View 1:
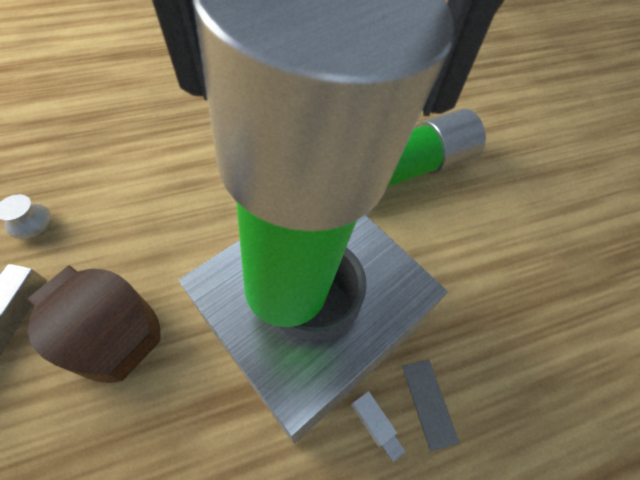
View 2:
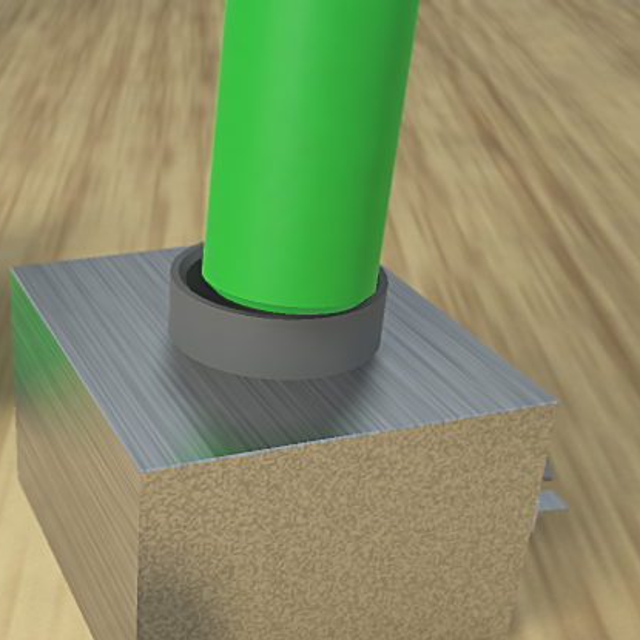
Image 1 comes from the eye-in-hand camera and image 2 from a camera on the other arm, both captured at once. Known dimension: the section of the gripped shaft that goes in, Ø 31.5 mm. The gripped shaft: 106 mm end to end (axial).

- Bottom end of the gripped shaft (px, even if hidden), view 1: [285, 288]
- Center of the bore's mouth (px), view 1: [315, 280]
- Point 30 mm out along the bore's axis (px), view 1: [318, 242]
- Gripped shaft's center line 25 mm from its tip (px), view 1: [290, 258]
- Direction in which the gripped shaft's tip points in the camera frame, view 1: [-0.14, 0.51, 0.85]
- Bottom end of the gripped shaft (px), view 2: [287, 287]
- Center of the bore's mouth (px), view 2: [278, 273]
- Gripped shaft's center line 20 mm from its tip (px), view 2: [300, 179]
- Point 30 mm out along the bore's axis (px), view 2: [291, 118]
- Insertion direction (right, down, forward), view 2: [0.00, 0.85, 0.52]
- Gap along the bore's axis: 2.4 mm
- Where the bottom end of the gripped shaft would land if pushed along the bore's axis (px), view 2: [286, 299]
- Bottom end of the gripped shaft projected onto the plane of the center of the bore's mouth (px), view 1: [286, 291]
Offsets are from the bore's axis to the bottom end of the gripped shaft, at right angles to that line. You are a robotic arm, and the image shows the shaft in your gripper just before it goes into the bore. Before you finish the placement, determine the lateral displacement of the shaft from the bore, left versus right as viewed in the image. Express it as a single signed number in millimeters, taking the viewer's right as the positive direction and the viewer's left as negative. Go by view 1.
-11.5 mm
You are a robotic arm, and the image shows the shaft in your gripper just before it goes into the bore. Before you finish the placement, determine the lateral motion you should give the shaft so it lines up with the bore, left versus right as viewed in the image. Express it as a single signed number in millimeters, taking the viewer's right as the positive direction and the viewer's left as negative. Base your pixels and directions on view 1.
+11.5 mm
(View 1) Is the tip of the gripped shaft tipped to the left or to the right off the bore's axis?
Left
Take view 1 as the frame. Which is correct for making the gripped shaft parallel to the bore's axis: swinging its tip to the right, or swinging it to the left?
Right
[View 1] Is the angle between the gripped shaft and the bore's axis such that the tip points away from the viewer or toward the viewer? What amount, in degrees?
1° away
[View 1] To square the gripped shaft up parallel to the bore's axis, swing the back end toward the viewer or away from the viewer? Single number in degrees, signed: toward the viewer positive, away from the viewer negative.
-1
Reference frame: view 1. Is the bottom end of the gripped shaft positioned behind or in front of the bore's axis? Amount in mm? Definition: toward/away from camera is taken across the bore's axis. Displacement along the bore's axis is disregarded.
4.5 mm in front
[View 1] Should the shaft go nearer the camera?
No
